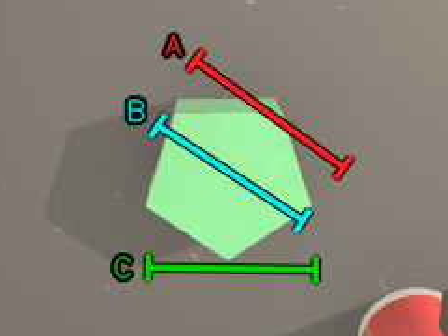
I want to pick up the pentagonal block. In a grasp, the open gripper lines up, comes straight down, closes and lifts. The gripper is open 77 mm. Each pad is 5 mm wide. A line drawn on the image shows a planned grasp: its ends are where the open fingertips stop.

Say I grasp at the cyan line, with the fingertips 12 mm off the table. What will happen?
It's held firmly, and lifts cleanly.
